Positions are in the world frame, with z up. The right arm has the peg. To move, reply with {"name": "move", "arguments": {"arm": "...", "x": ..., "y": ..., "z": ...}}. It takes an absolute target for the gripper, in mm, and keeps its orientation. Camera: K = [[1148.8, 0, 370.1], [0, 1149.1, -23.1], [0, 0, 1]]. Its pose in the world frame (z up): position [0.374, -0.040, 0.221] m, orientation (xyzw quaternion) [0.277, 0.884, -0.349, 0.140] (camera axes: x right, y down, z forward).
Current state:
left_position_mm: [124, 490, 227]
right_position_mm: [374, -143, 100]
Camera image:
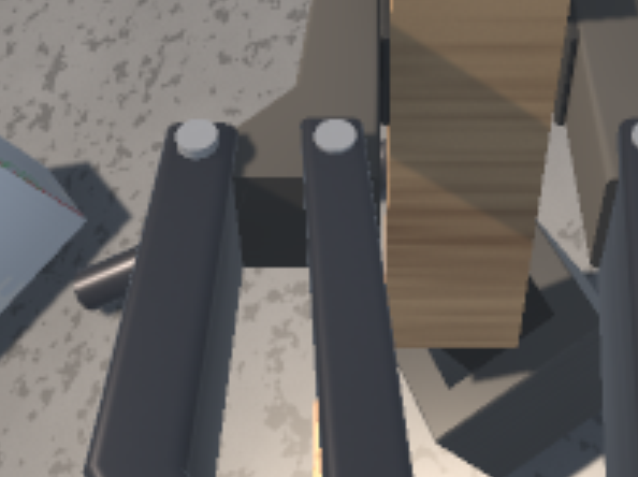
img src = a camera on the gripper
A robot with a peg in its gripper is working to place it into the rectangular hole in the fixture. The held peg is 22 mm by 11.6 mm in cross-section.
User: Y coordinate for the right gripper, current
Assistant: -143 mm
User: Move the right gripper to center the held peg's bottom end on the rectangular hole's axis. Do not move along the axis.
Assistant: {"name": "move", "arguments": {"arm": "right", "x": 371, "y": -145, "z": 100}}
